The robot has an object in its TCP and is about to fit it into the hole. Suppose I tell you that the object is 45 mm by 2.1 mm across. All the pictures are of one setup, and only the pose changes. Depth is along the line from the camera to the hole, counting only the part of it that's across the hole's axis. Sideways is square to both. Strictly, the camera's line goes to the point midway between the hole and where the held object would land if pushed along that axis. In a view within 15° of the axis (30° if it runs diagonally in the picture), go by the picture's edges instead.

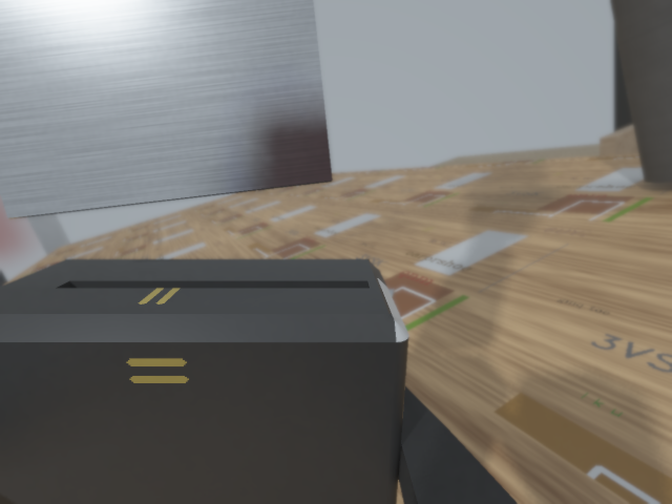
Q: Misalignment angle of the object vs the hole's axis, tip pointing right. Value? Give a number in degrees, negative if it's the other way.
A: 4.6
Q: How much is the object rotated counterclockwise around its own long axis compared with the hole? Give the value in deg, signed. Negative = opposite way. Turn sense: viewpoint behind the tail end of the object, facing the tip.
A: 1.3
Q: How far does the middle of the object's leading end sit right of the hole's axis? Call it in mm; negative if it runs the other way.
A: -4.5
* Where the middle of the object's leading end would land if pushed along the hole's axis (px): (183, 284)

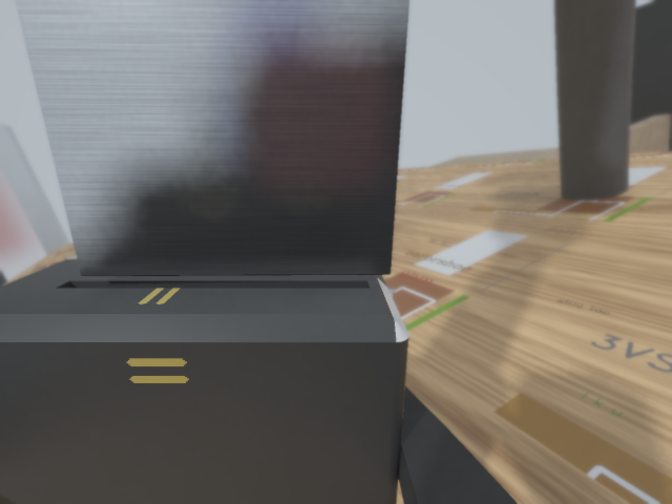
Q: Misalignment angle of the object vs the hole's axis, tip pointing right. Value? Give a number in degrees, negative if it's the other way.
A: 0.5
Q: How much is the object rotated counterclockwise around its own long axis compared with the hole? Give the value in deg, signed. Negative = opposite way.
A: 1.3
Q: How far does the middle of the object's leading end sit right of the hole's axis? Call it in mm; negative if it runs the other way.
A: 3.5
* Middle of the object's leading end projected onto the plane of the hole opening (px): (239, 284)

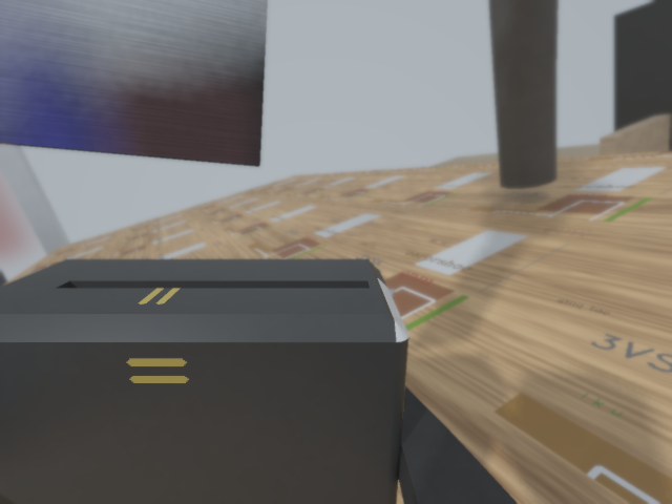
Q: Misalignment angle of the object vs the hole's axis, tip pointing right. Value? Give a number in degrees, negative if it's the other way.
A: -5.6
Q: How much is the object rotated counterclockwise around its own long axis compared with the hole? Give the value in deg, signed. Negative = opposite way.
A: 18.6
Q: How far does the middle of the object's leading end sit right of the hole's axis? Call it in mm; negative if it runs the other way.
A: -14.0
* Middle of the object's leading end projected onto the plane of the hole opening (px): (110, 288)

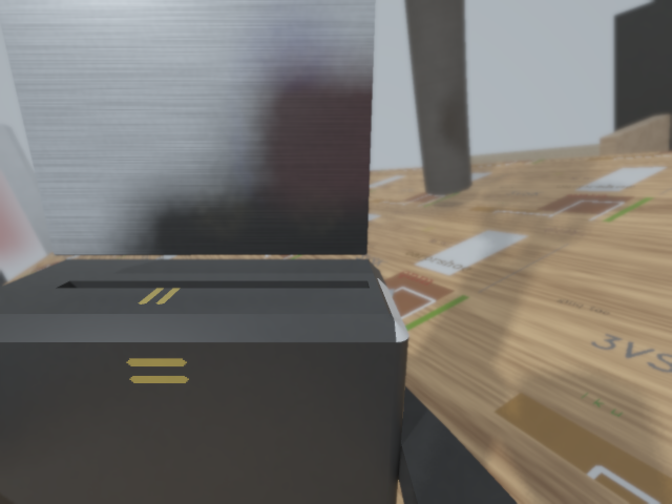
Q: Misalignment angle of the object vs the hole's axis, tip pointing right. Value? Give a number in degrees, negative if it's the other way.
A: 0.2
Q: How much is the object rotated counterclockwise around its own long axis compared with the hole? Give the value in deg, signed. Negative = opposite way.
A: 0.0
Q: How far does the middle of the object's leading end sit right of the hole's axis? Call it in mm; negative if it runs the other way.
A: 0.0
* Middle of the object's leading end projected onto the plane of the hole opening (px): (215, 284)

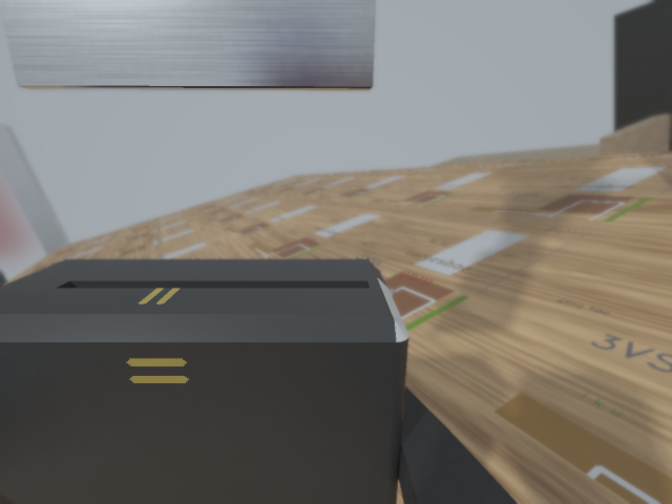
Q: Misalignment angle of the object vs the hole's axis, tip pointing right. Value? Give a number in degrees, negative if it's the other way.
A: -0.2
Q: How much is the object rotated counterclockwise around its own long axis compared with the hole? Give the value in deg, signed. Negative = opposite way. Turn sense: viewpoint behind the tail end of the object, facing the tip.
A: 0.0
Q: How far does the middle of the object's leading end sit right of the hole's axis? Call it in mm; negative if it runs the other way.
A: 0.1
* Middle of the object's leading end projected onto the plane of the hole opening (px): (216, 283)

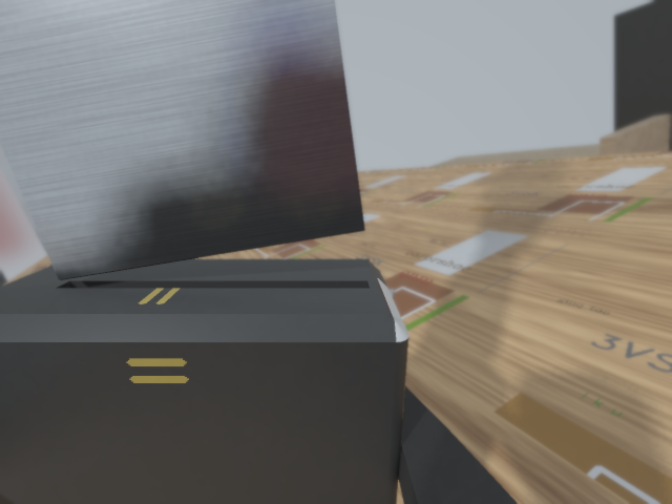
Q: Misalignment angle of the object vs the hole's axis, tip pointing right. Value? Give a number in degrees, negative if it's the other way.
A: 9.3
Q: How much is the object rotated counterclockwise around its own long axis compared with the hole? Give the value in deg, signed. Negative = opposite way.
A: 0.5
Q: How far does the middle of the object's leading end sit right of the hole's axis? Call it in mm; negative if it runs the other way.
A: -0.1
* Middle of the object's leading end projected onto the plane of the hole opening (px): (214, 284)

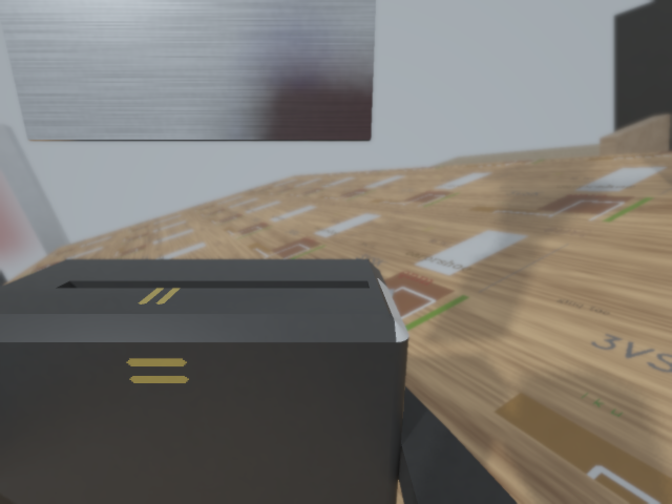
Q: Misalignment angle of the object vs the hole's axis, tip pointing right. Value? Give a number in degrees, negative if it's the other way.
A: 0.0
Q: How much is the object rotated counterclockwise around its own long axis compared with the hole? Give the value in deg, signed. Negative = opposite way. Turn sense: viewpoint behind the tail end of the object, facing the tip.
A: 0.0
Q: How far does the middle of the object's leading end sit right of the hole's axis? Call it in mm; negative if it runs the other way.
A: 0.0
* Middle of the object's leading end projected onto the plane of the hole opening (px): (215, 284)

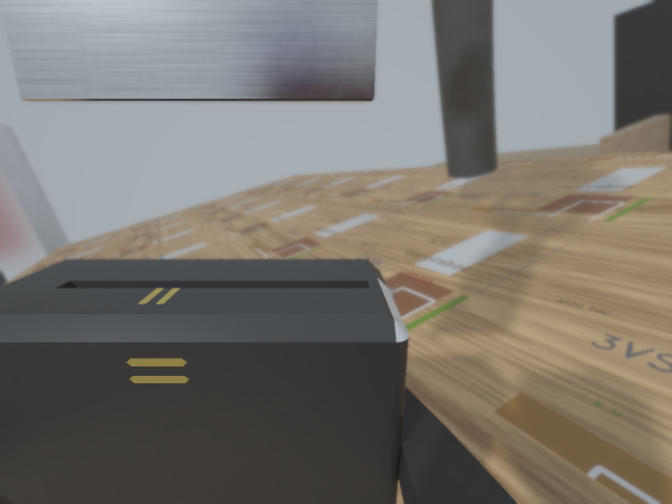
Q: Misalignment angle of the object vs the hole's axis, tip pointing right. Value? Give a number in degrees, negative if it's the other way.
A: 0.0
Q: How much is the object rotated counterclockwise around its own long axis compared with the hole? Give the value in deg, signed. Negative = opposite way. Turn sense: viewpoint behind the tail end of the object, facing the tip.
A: 0.0
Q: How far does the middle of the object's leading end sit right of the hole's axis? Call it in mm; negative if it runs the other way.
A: 0.3
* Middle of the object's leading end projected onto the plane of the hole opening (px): (217, 284)
